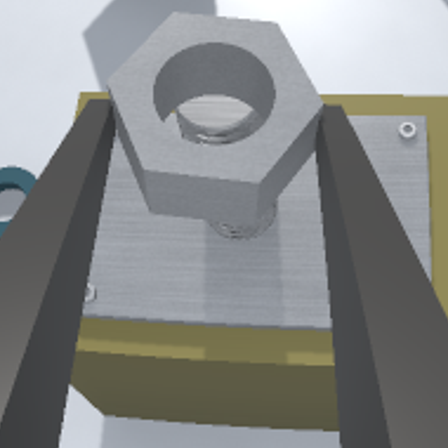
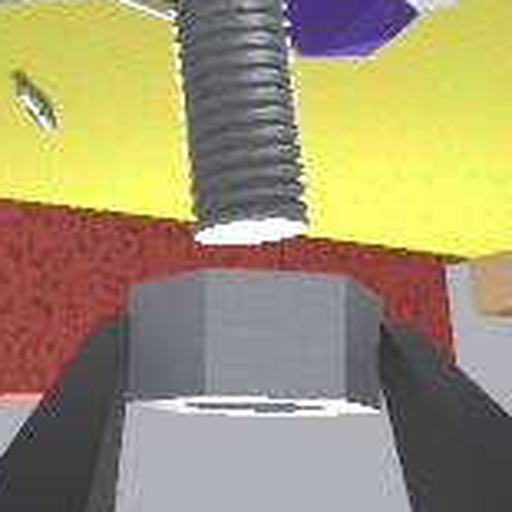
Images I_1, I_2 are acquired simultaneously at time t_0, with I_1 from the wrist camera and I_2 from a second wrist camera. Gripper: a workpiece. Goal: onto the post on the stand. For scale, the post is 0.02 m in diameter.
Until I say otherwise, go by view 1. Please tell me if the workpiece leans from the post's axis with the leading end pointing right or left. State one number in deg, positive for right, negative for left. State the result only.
-7
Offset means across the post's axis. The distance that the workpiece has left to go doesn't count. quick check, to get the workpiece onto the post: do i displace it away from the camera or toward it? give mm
away from the camera, 19.5 mm
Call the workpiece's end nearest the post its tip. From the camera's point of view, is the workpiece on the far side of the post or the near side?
The near side
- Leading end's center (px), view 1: (214, 141)
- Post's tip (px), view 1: (217, 90)
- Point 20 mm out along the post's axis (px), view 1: (204, 32)
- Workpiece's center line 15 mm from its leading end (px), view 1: (214, 98)
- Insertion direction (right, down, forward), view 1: [0.15, 0.57, 0.80]
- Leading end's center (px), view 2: (257, 289)
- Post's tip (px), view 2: (251, 232)
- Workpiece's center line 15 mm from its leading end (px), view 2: (255, 393)
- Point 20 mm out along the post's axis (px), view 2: (263, 355)
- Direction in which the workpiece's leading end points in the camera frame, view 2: [0.03, -0.99, 0.14]
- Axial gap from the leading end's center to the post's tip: 12.2 mm
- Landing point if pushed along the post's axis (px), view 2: (249, 206)
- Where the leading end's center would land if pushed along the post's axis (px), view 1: (221, 173)
